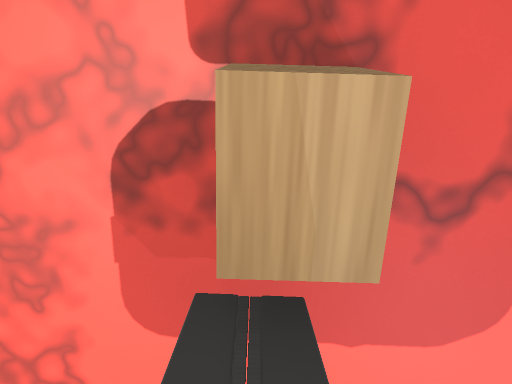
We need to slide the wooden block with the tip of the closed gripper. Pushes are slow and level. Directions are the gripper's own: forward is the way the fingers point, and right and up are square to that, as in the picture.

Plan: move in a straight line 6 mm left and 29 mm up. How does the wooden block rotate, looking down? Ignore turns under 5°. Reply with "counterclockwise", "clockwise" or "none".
clockwise

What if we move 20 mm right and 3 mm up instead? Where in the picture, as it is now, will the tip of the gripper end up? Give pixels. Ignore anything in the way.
(339, 327)

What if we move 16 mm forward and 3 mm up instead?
(250, 280)

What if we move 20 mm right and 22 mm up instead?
(349, 249)
